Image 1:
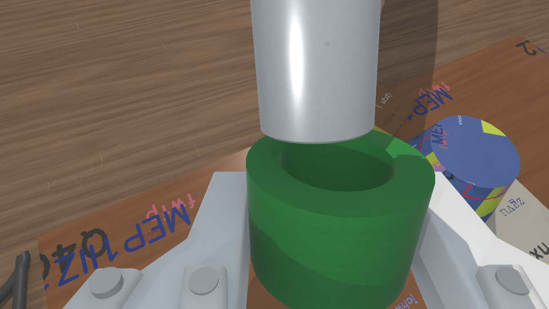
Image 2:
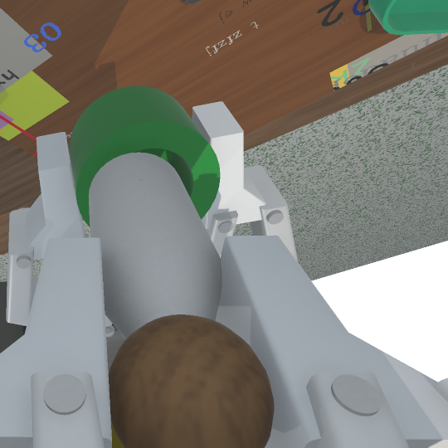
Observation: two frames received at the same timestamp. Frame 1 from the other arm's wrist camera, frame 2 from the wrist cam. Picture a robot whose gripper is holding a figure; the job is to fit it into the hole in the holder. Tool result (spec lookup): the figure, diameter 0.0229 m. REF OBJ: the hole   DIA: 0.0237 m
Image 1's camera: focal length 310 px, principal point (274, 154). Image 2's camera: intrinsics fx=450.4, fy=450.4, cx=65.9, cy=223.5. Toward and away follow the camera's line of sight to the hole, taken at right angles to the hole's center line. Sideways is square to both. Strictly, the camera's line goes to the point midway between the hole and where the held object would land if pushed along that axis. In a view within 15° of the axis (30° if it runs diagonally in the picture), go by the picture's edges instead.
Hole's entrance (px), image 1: (336, 158)
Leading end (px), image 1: (315, 126)
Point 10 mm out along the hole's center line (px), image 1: (341, 112)
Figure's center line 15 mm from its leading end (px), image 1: (314, 49)
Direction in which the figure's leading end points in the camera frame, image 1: [0.06, 0.93, 0.36]
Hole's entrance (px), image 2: (148, 189)
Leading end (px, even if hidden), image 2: (135, 195)
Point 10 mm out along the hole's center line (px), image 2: (156, 211)
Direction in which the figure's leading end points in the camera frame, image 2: [0.02, -0.48, 0.88]
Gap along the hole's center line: 6.0 mm
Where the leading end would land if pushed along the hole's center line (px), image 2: (130, 183)
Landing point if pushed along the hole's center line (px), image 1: (314, 152)
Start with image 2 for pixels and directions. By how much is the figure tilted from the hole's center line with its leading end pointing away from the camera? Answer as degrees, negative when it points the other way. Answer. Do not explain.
8
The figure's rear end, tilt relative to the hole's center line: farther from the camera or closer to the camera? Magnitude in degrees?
8° closer
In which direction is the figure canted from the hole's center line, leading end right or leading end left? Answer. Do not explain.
Right
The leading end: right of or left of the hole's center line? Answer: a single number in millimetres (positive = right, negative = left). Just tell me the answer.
-3.5
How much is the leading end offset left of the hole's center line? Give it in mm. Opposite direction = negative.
3.5
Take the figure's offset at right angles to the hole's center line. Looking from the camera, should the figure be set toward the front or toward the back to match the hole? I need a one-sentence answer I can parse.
It should be set toward the back.
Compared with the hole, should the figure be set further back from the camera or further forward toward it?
Further back
